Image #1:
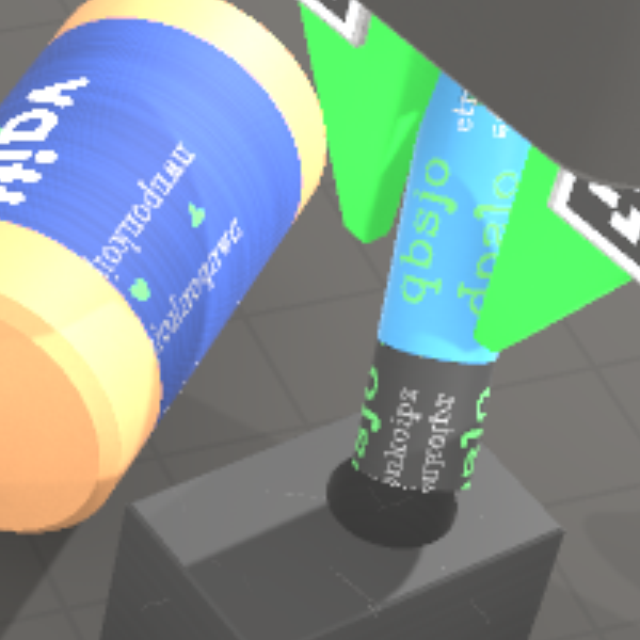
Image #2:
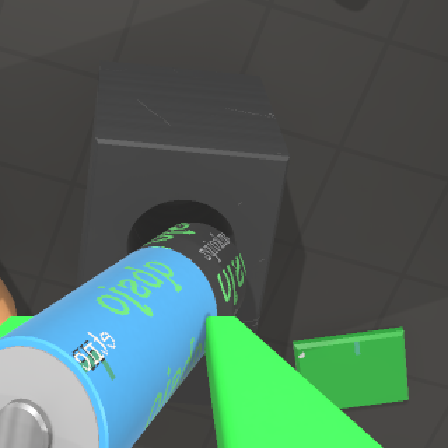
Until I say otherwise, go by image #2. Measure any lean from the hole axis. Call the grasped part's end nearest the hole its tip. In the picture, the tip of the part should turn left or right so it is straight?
left

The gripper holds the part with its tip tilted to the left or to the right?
The tip is tilted to the right.

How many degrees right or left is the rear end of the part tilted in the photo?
18° left.

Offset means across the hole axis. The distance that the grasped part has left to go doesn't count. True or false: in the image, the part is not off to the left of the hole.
True

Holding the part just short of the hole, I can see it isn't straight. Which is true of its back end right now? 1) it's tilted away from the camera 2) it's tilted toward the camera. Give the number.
2

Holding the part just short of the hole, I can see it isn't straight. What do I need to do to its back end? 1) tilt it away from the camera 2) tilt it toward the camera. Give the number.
1

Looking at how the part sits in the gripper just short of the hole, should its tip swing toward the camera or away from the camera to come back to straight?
Its tip should swing 27° toward the camera.
